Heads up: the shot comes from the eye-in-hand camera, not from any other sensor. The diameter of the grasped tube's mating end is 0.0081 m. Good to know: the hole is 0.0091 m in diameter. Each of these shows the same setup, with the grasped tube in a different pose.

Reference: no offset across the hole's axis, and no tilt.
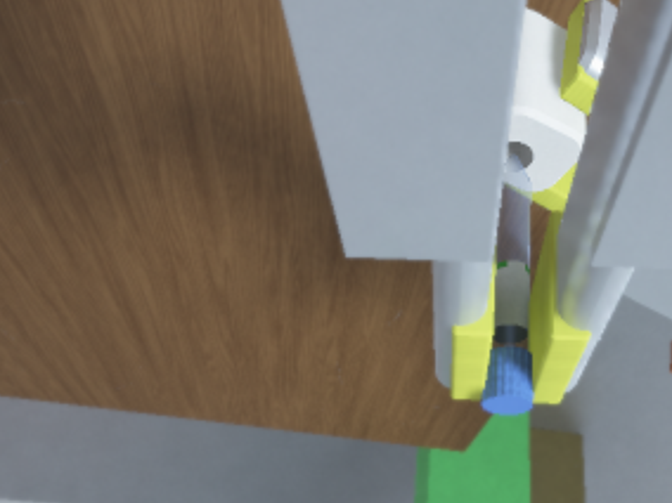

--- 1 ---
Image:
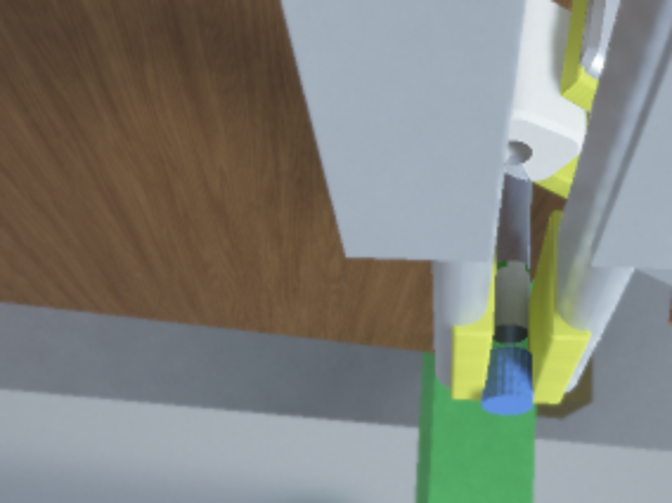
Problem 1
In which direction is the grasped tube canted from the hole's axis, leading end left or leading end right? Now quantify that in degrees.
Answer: Left, 1°
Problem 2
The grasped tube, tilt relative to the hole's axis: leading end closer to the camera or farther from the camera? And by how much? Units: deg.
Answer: Farther, 10°
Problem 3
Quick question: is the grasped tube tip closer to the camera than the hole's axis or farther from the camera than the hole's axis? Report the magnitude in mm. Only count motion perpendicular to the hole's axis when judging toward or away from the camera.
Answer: 0.0 mm
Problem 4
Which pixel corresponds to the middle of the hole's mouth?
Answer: (511,153)

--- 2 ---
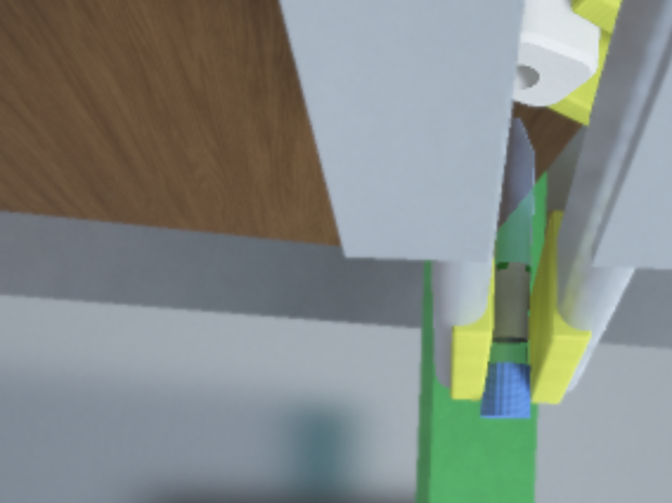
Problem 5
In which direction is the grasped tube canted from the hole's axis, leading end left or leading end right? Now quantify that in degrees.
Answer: Left, 1°
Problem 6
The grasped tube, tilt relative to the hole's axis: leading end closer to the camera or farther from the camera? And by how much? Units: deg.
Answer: Farther, 2°
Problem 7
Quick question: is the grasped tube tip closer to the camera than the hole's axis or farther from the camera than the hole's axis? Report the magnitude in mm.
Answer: Closer, 2.2 mm
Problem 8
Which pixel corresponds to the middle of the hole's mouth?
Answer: (517,78)
